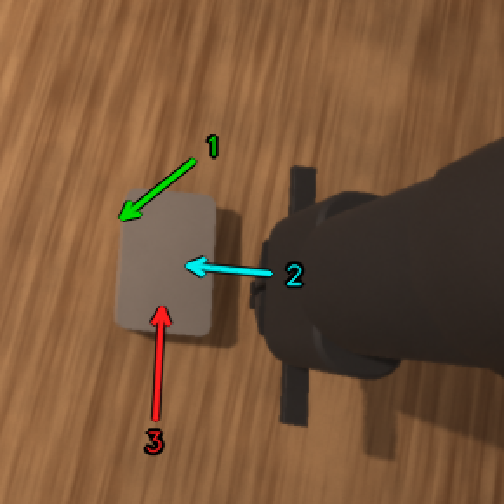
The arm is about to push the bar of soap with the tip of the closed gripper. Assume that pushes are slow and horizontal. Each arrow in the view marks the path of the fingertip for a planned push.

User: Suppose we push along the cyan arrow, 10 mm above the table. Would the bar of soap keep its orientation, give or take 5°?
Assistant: Yes.
